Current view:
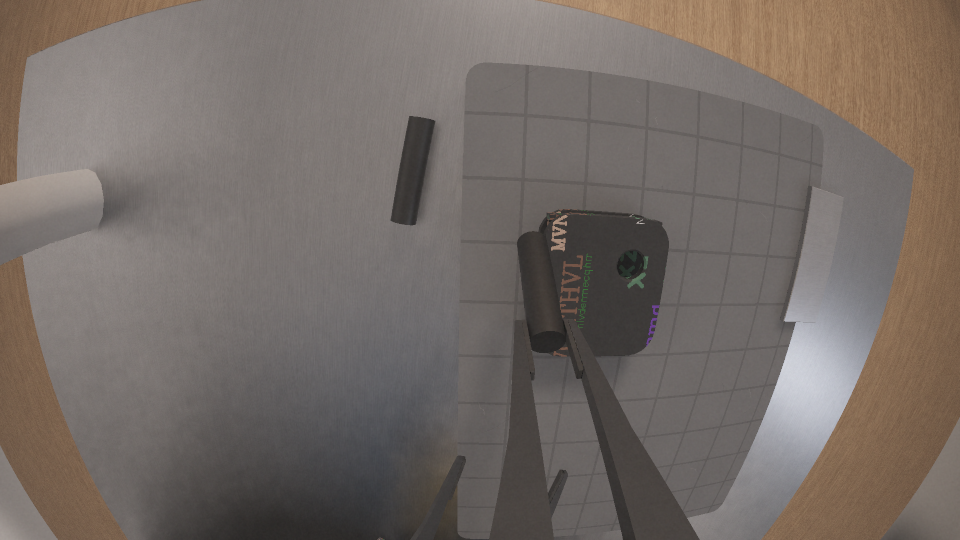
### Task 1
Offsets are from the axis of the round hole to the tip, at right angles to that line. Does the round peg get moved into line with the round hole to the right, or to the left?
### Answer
right
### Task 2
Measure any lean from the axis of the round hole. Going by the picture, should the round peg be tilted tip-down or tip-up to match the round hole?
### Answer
tip-down
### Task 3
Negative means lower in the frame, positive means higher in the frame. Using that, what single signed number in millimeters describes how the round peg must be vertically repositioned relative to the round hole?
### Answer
-16.0 mm
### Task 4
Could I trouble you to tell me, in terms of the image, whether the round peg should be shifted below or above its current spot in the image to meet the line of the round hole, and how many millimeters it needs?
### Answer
Below, 16.0 mm
